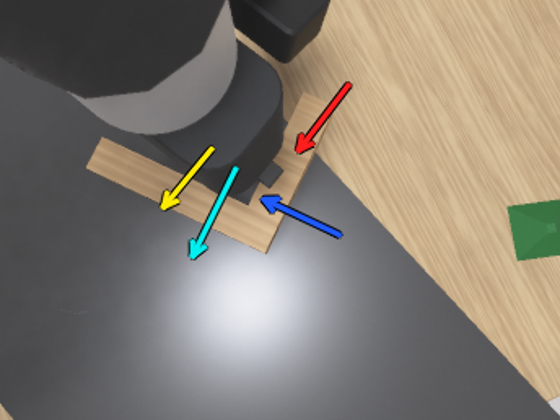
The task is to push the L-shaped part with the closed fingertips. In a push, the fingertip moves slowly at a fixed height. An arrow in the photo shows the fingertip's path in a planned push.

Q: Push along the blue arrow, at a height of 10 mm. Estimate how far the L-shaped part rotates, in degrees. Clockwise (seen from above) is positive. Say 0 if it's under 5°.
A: 0
